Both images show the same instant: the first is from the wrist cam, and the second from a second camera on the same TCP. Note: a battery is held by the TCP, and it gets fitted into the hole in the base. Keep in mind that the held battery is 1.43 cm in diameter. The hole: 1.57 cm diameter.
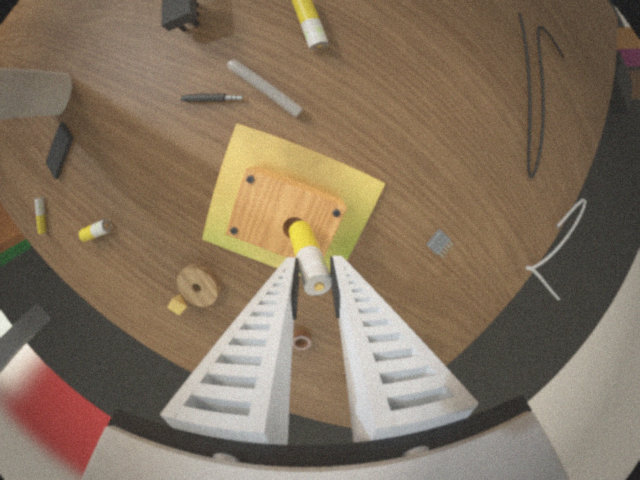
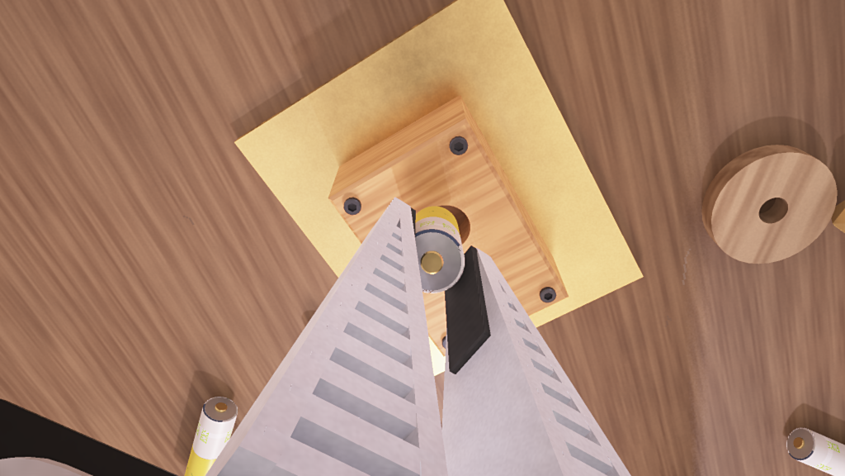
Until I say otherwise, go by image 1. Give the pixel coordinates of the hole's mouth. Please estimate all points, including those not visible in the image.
(294, 228)
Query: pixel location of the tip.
(300, 230)
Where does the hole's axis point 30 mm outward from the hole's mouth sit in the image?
(290, 245)
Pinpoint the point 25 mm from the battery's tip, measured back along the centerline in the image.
(308, 254)
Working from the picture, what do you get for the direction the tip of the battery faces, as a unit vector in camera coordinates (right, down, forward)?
[-0.22, -0.59, 0.78]
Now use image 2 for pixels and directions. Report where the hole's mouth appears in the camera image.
(445, 228)
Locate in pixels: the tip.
(434, 229)
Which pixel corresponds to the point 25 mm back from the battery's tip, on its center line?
(433, 243)
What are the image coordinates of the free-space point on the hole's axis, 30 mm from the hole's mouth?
(448, 278)
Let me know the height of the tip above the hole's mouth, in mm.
5
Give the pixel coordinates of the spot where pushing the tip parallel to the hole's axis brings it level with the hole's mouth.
(434, 222)
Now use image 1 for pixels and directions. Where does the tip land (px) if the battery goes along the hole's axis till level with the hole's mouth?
(300, 227)
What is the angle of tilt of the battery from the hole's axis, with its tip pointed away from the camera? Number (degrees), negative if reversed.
-11
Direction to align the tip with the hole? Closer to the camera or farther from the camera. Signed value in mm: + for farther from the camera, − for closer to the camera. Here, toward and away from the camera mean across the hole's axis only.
1
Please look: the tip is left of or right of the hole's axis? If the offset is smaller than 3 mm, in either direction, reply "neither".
Right
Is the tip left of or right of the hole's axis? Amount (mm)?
4 mm right
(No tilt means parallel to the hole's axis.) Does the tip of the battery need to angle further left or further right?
Further right
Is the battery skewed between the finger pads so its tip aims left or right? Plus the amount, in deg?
12° left
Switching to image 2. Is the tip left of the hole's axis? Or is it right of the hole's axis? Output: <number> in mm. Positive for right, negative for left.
-3
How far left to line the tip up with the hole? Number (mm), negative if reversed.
-3
